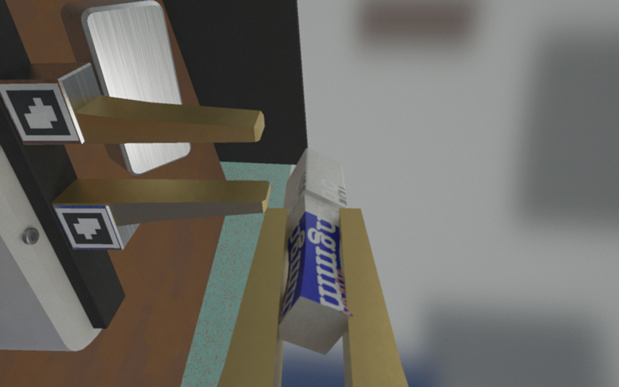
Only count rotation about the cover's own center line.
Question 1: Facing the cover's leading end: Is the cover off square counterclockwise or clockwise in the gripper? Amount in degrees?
Counterclockwise, 28°
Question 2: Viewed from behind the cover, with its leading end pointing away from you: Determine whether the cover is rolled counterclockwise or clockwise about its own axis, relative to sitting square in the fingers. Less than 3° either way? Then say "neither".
Clockwise
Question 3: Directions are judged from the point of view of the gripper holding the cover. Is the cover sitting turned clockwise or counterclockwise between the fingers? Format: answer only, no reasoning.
Clockwise
